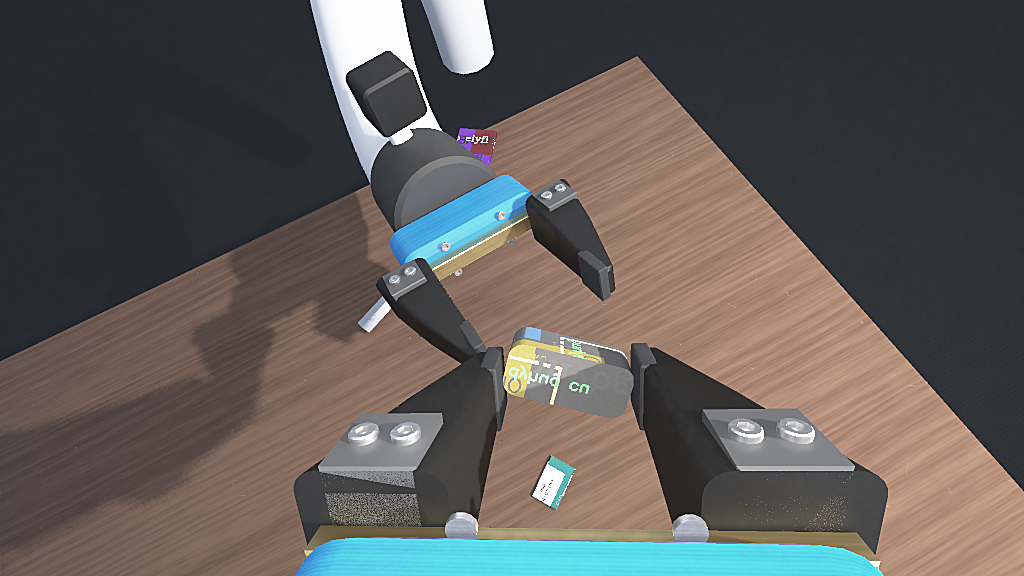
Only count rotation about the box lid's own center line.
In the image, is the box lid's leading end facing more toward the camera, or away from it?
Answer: Away
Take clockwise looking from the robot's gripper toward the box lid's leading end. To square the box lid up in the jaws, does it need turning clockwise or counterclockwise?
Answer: Counterclockwise
